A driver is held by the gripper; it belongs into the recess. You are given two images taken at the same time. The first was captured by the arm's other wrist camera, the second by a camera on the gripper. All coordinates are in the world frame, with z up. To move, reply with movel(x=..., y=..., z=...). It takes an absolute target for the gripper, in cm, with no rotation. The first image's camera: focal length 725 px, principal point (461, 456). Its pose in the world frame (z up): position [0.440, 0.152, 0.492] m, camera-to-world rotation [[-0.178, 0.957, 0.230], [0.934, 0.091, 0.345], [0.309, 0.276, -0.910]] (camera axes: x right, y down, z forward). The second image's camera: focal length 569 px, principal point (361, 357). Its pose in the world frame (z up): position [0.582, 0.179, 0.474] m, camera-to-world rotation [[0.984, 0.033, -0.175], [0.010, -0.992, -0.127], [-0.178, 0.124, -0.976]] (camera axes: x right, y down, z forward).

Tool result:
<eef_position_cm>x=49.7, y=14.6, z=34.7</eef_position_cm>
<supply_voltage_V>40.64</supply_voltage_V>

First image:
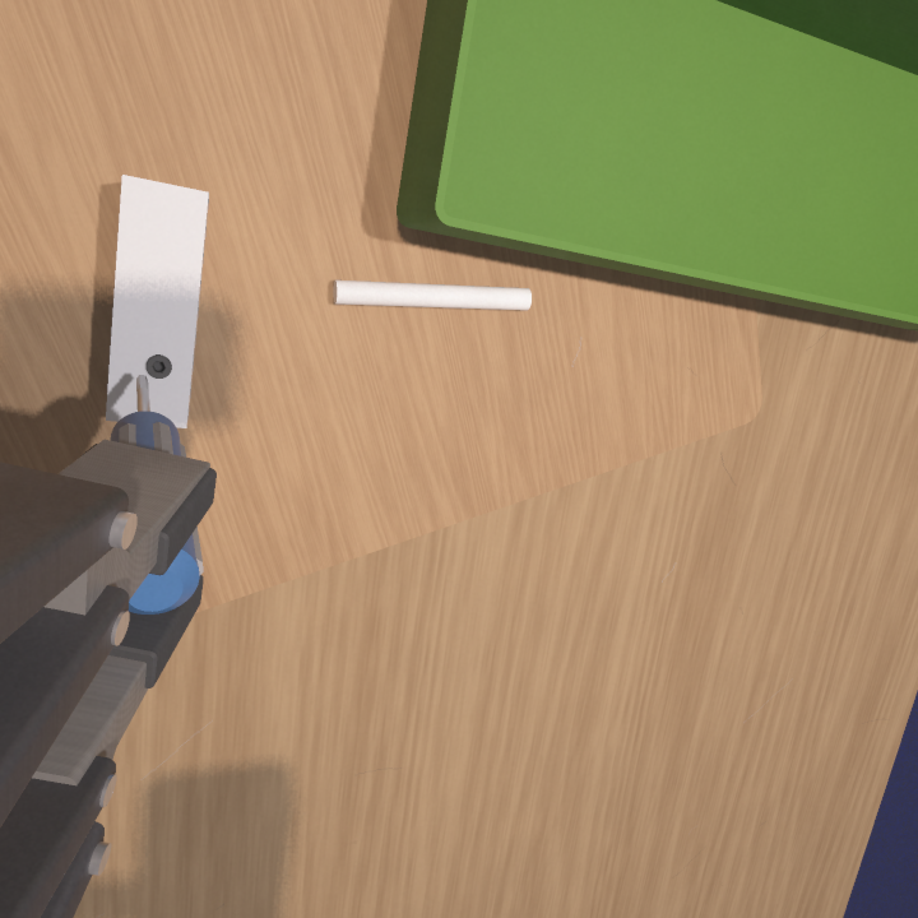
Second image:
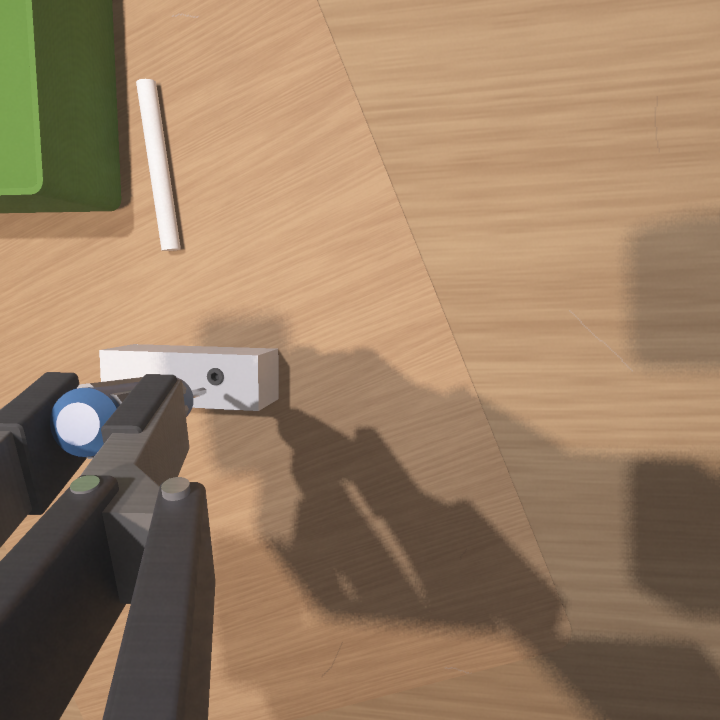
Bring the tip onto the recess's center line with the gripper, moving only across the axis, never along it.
movel(x=49.5, y=14.9, z=34.7)

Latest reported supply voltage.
40.64 V
